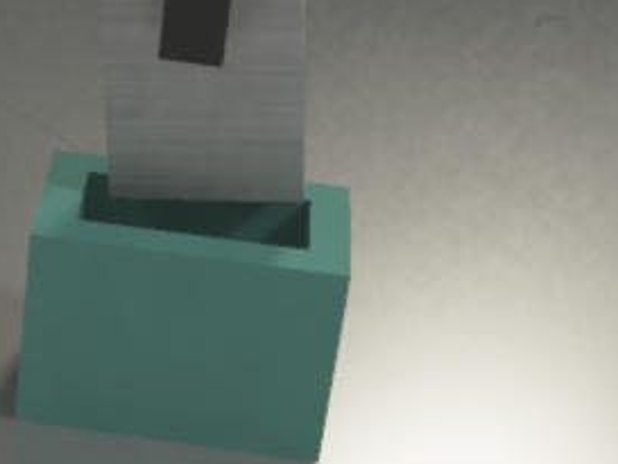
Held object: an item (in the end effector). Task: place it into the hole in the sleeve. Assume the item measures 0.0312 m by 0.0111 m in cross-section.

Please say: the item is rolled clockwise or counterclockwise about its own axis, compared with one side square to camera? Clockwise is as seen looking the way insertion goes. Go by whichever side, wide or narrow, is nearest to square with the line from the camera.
Clockwise
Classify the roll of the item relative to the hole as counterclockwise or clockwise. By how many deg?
Clockwise, 2°
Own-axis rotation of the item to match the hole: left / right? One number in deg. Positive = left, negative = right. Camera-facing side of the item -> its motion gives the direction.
-2
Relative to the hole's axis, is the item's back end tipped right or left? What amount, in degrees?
Left, 8°
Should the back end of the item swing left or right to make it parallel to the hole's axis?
Right
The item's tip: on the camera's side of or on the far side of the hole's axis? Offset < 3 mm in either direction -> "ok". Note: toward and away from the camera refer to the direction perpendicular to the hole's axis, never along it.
Far side
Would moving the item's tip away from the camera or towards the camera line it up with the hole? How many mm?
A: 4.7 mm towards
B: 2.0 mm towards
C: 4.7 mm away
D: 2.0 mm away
A
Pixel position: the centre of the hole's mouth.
[195, 209]
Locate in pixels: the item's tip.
[208, 185]
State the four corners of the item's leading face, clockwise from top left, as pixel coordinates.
[118, 168], [306, 171], [303, 202], [109, 198]
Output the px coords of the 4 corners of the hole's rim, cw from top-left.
[88, 171], [310, 200], [309, 250], [76, 219]
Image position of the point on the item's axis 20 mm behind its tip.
[205, 73]
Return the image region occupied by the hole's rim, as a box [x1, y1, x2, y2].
[76, 171, 310, 250]
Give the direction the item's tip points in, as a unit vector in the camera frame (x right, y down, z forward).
[0.06, 0.90, 0.44]
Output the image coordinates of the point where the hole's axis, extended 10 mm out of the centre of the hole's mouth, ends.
[202, 154]
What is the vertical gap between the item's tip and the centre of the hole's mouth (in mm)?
2.3 mm
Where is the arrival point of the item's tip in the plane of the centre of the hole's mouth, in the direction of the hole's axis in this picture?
[206, 197]
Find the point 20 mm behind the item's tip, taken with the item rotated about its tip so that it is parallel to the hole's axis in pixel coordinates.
[222, 74]
